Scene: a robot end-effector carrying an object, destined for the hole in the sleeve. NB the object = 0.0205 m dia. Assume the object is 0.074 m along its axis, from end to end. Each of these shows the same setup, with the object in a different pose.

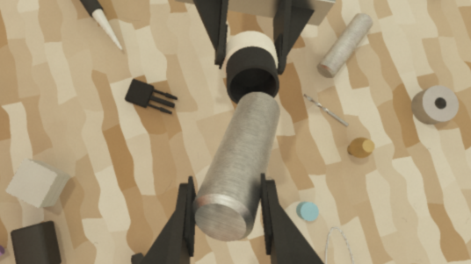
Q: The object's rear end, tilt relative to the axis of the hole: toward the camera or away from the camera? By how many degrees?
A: 13° toward
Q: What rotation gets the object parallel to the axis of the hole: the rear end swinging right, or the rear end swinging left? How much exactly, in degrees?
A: 13° right
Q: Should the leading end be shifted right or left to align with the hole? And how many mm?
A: 1.7 mm left

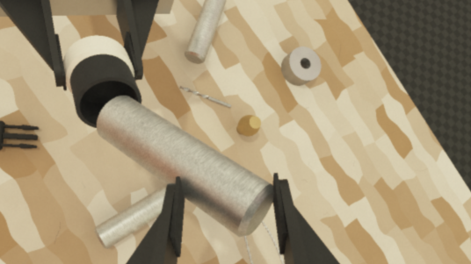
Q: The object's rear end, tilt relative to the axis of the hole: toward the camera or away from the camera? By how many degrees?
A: 2° away
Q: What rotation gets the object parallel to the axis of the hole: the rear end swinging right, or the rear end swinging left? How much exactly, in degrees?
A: 29° left
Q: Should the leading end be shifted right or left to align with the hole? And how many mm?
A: 0.2 mm left

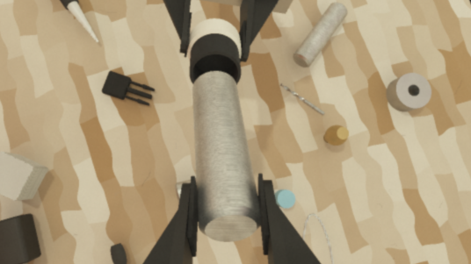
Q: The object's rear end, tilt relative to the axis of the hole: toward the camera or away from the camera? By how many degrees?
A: 0°
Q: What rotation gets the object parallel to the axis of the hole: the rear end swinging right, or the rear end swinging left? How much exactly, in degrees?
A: 3° left
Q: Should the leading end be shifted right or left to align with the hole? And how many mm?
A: 0.6 mm right

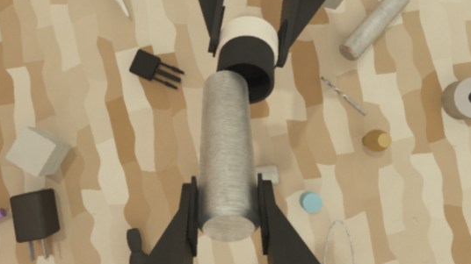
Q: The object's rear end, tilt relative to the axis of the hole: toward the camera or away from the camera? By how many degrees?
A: 6° toward
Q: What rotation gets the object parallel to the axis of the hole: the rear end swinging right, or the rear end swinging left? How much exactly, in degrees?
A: 6° left
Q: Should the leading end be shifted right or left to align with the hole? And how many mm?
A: 8.6 mm right

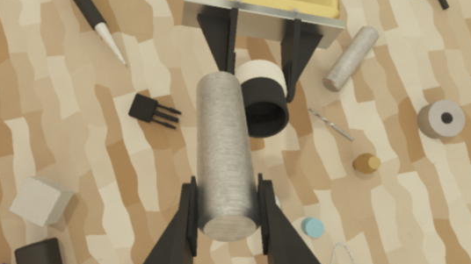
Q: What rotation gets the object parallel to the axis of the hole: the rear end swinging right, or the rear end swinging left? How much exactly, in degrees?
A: 3° left
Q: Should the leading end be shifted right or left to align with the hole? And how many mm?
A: 19.8 mm right

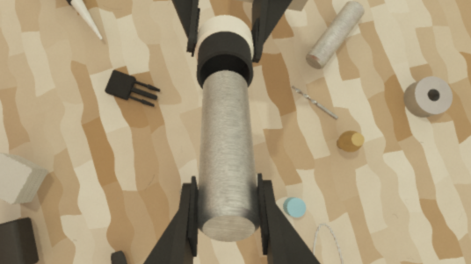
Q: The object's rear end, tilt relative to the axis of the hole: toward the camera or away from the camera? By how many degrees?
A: 0°
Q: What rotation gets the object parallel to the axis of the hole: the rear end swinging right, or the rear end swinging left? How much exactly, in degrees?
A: 0°
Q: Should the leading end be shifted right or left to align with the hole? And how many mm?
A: 0.0 mm

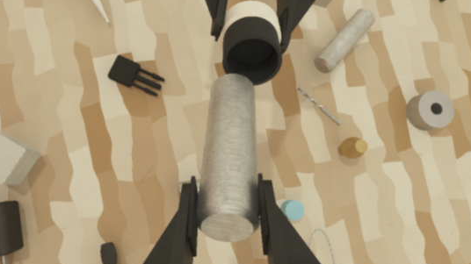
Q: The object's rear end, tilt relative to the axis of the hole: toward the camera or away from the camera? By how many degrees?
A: 1° toward
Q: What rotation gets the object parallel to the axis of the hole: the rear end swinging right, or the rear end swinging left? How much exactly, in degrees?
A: 2° right
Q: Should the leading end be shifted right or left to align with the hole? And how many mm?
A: 9.5 mm right

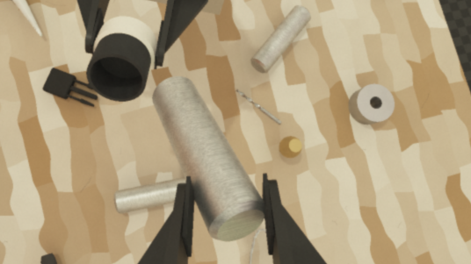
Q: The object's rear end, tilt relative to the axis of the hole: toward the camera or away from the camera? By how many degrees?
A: 8° toward
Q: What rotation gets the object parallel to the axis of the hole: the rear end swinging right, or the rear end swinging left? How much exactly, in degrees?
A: 21° left
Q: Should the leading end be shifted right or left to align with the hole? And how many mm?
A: 26.2 mm left
